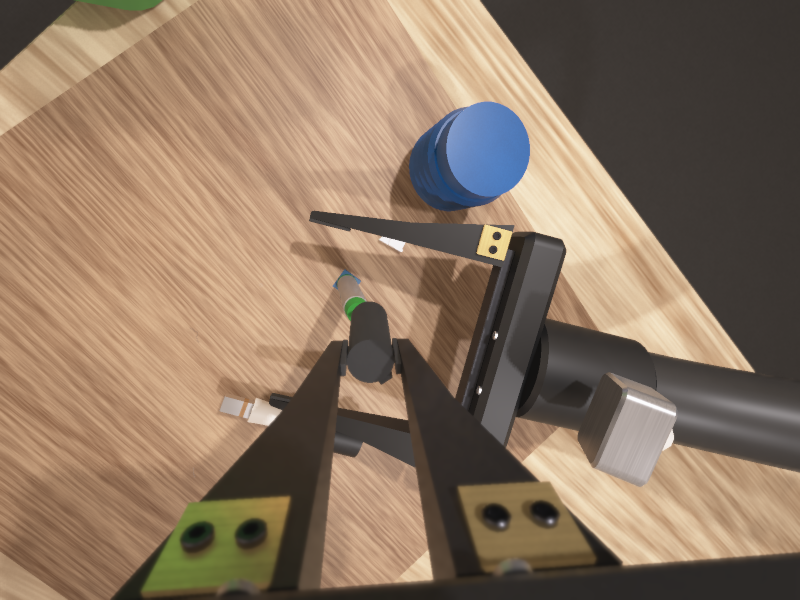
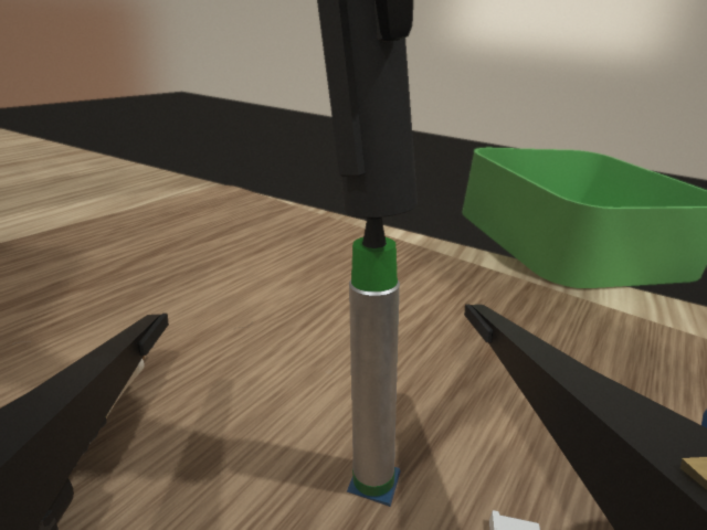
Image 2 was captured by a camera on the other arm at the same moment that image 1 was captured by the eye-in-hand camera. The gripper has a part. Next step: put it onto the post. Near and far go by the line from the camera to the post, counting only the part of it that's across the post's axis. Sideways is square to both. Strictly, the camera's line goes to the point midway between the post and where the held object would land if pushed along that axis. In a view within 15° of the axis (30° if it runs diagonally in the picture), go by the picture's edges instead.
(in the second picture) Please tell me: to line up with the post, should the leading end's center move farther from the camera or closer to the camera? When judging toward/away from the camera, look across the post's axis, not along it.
farther
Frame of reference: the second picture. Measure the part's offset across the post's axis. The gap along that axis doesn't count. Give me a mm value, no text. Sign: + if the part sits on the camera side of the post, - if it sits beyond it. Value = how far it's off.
4
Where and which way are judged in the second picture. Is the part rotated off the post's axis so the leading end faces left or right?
right
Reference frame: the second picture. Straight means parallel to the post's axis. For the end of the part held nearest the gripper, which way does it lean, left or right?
left
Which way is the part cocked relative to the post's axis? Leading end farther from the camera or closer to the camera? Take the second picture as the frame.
closer
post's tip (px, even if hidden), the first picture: x=359, y=317
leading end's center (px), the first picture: x=369, y=318
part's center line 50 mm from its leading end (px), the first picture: x=370, y=361
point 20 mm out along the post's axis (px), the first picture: x=363, y=328
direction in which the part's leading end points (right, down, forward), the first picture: [-0.08, -0.28, 0.96]
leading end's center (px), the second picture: x=381, y=208
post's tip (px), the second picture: x=374, y=216
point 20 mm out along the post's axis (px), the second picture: x=374, y=137
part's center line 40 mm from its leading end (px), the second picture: x=363, y=28
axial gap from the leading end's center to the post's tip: 4 mm
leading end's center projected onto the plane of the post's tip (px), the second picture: x=381, y=222
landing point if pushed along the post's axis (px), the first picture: x=368, y=316
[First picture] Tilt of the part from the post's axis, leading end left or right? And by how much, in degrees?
right, 7°
